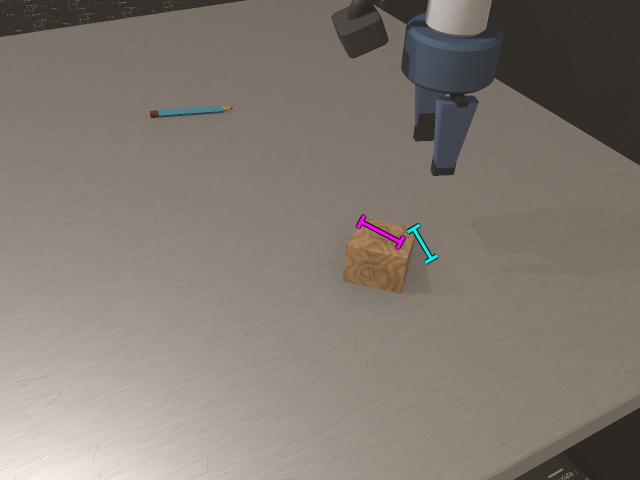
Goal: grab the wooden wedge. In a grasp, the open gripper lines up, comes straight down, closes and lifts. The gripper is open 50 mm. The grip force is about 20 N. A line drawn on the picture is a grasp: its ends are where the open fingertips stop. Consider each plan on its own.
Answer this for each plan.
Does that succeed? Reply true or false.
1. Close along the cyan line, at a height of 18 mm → false
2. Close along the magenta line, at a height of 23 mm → false
